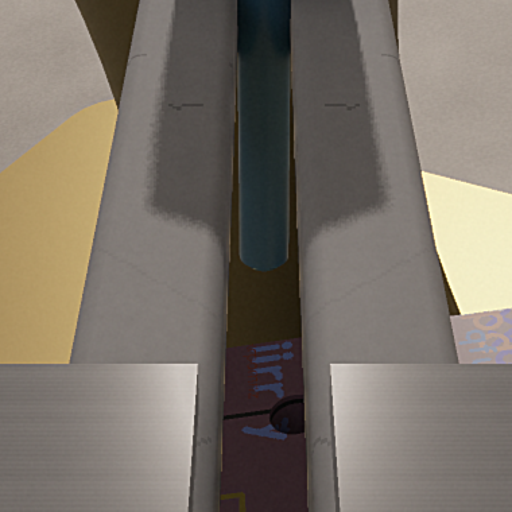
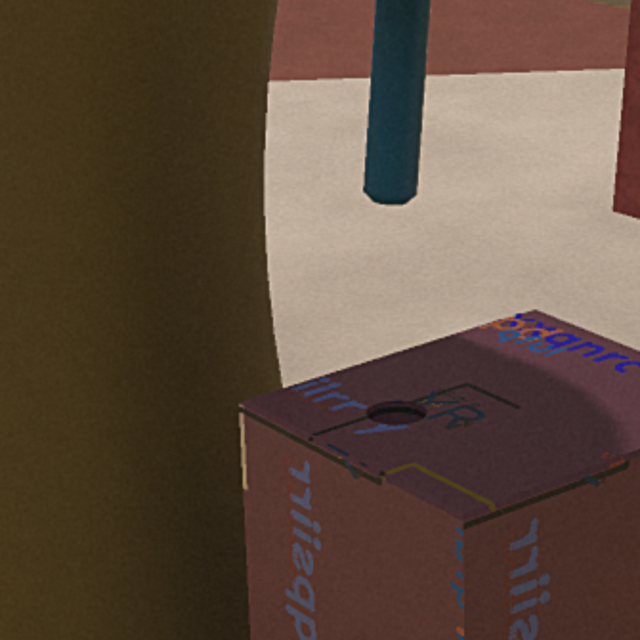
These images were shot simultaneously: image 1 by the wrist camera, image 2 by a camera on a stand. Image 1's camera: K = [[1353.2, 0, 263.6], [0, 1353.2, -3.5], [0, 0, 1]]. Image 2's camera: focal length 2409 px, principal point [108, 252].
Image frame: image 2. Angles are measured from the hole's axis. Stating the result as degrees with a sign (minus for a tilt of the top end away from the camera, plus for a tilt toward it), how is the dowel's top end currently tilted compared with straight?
-7°
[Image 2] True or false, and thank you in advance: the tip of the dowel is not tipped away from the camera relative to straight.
True
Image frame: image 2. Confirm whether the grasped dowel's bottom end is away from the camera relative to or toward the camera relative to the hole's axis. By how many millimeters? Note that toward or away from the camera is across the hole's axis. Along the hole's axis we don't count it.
0.2 mm toward
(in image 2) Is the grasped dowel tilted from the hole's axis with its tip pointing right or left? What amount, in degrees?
5° left
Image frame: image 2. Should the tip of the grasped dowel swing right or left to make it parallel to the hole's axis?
right
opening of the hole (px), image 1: [295, 414]
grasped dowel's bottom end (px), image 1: [264, 261]
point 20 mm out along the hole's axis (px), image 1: [269, 274]
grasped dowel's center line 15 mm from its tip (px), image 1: [264, 137]
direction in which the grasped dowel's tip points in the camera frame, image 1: [0.00, 0.91, 0.42]
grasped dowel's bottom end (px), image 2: [389, 201]
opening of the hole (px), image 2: [396, 412]
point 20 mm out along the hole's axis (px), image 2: [391, 218]
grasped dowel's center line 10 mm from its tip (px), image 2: [396, 97]
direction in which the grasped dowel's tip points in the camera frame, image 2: [-0.04, 0.97, 0.22]
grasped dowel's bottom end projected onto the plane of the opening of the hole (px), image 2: [394, 413]
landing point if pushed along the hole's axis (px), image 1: [293, 414]
